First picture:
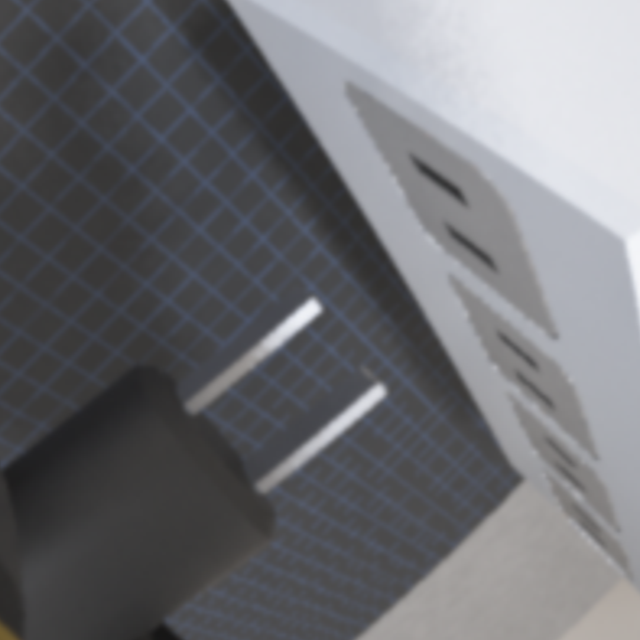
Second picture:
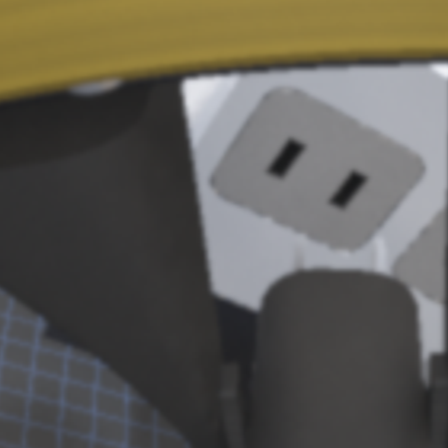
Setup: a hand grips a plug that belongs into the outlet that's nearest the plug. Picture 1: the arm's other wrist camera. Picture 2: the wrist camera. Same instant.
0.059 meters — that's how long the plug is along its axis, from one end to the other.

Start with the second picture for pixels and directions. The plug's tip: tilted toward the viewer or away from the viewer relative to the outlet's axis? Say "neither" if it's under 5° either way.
neither

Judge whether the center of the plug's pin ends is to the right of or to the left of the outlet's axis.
right

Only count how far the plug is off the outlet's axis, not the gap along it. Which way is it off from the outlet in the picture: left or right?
Right

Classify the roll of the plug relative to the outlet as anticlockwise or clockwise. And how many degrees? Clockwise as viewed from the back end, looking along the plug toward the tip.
30° anticlockwise

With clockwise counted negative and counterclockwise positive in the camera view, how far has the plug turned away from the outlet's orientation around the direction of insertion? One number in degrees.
+30°

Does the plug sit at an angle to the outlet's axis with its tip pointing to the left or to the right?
right

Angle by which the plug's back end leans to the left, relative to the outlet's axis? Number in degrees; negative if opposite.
+3

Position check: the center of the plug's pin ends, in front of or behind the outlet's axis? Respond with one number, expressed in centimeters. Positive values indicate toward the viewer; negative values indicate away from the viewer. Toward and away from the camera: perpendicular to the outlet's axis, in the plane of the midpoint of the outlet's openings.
-0.47

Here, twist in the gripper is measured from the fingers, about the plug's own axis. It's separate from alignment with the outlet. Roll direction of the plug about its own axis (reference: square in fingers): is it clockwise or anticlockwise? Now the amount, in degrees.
5° clockwise

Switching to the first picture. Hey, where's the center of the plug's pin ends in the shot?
[343, 337]

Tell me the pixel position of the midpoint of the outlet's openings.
[455, 215]

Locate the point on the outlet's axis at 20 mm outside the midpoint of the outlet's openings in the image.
[318, 346]

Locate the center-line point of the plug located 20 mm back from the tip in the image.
[201, 453]

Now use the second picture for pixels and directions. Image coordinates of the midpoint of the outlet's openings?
[317, 174]

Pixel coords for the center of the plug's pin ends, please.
[339, 250]

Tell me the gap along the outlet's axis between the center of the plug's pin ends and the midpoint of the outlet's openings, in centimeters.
1.72

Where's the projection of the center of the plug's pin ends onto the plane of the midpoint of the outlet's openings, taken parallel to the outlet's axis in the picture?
[334, 195]

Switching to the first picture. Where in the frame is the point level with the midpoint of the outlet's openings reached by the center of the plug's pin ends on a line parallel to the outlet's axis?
[454, 230]

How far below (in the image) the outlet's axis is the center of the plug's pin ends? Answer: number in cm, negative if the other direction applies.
+0.11

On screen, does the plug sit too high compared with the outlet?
No

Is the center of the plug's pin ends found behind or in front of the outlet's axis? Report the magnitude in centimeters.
0.53 cm behind

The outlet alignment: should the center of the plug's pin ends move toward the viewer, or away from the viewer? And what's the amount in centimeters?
0.53 cm toward
